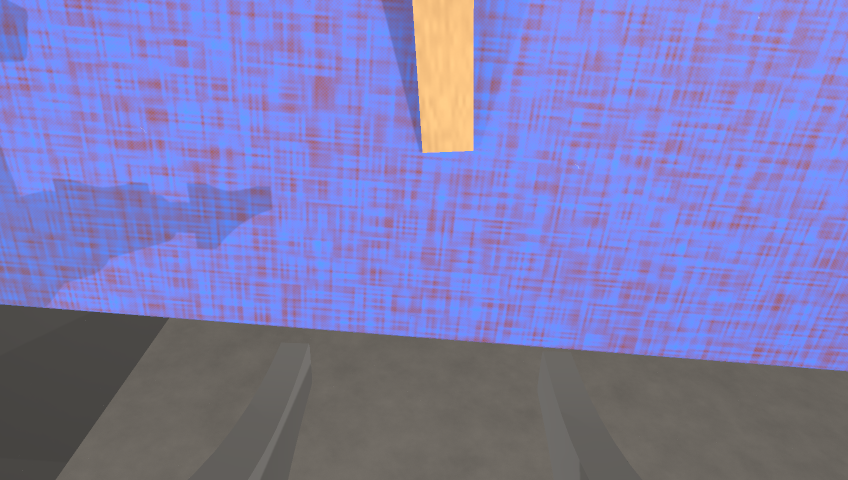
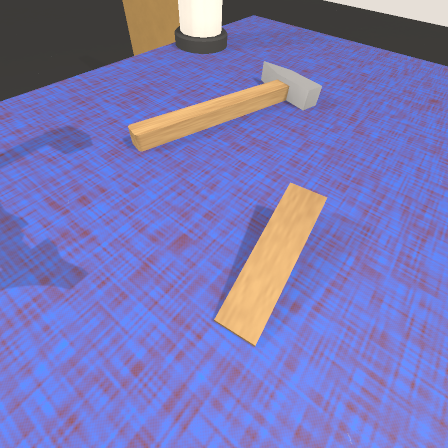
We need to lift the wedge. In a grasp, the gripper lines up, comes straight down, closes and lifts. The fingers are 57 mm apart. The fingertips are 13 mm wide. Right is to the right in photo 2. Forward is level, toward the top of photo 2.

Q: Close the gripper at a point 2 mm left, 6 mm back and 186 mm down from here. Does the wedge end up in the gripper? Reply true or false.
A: false
